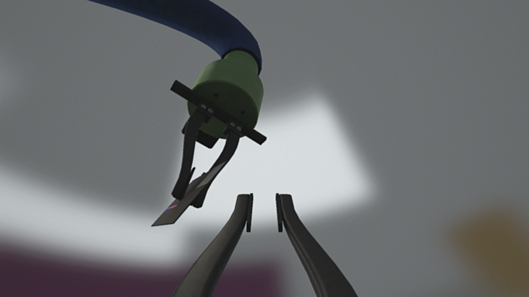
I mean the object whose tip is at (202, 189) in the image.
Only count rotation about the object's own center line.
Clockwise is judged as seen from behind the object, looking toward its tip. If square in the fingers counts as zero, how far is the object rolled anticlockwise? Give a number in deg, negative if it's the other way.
16
